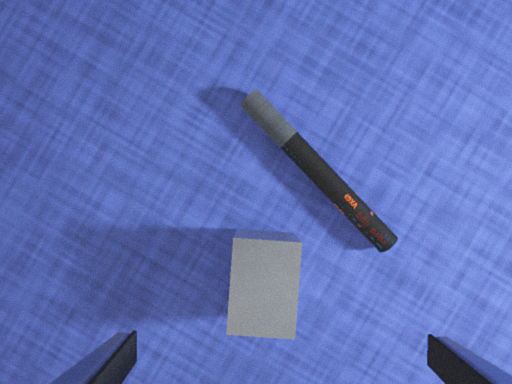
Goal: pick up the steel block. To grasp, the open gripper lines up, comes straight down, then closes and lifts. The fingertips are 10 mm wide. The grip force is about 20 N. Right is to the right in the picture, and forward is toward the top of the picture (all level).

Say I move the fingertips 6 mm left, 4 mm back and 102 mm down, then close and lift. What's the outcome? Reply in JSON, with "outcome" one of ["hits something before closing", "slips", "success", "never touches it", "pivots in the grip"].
{"outcome": "success"}

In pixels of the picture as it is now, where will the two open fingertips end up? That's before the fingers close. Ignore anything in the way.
[183, 275] and [333, 277]

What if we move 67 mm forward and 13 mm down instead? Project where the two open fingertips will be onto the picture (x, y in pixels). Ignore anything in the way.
[149, 145] and [408, 149]
